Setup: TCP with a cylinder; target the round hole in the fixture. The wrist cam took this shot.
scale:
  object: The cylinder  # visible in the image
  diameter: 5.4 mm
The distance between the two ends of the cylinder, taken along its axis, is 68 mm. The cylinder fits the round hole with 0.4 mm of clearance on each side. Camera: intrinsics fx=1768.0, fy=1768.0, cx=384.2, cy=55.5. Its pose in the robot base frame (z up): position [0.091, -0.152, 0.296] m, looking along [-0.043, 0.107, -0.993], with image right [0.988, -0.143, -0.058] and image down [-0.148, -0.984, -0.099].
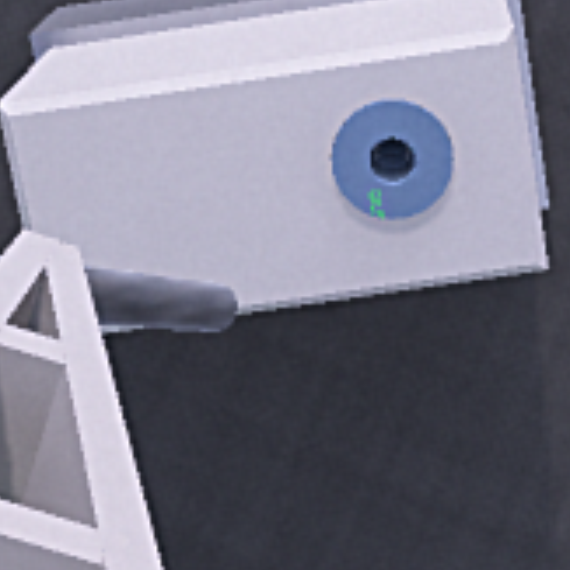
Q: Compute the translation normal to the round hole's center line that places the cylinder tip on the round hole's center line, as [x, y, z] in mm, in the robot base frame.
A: [19.8, 1.1, 0.4]
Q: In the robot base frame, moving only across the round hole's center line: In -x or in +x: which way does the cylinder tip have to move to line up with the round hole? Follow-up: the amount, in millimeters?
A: +x, 19.8 mm
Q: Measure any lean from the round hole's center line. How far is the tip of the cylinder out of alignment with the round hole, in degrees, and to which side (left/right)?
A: 21 degrees, right
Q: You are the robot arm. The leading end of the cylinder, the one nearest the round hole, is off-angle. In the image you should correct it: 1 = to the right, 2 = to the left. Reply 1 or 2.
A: 2
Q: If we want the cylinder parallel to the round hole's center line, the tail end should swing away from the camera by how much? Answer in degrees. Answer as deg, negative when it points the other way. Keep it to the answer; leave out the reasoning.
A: 20
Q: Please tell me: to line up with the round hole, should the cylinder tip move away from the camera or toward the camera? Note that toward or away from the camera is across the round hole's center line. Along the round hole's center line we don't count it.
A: Toward
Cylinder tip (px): [216, 307]
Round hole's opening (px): [392, 160]
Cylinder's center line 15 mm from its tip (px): [159, 302]
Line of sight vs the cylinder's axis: 23°
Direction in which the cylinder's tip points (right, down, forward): [0.31, 0.17, 0.94]
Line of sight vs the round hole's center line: 16°
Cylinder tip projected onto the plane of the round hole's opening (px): [251, 190]
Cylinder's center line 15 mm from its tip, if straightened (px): [201, 358]
